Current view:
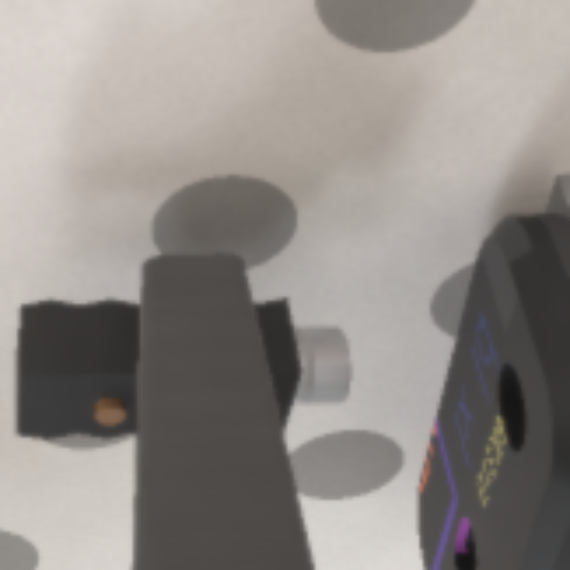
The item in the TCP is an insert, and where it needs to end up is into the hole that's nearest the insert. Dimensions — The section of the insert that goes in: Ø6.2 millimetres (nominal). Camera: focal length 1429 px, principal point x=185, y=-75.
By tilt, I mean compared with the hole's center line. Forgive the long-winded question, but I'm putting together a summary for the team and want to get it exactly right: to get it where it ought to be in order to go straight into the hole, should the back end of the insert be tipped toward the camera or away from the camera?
Away
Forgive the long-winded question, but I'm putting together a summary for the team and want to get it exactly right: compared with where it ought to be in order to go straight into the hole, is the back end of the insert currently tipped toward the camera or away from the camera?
Toward
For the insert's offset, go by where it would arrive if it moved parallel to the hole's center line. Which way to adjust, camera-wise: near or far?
Near.
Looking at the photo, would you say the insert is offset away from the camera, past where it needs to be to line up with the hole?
Yes
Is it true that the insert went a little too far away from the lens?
Yes
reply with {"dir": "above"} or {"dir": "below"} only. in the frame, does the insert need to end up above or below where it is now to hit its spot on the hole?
{"dir": "below"}
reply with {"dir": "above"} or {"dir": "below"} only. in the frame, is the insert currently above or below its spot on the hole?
{"dir": "above"}
